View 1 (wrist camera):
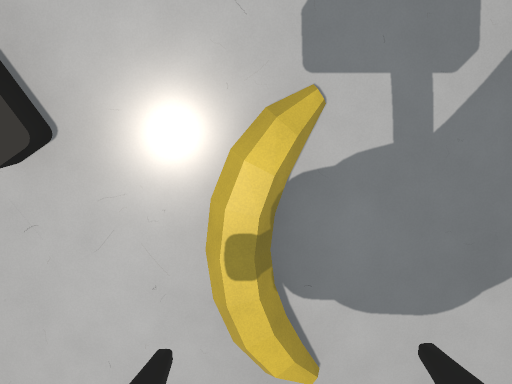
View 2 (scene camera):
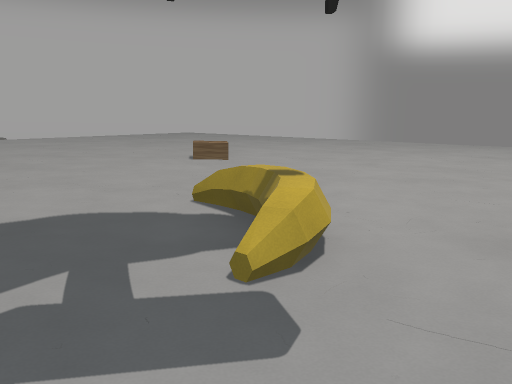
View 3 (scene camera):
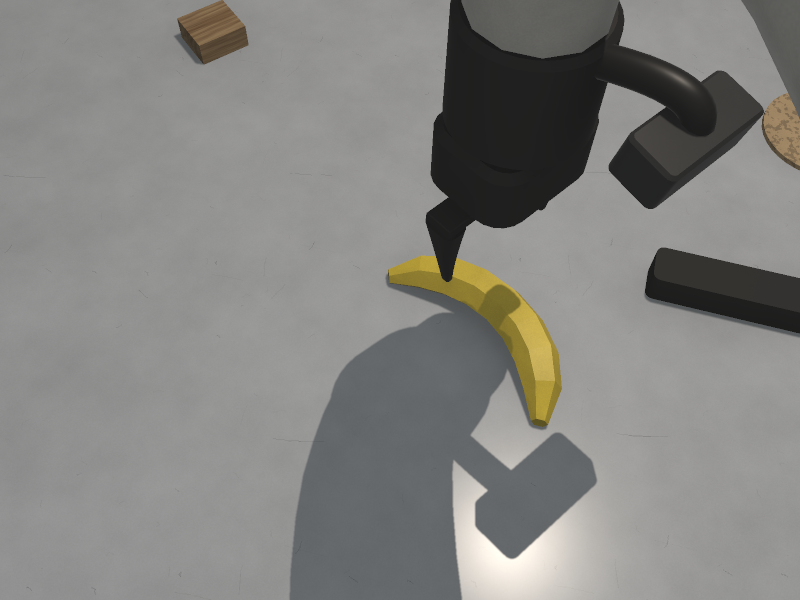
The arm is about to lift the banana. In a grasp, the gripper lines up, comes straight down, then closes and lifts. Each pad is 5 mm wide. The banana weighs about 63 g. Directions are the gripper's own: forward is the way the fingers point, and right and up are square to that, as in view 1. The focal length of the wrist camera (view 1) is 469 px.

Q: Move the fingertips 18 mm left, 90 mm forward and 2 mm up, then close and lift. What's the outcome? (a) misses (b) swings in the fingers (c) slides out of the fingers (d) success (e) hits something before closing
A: d
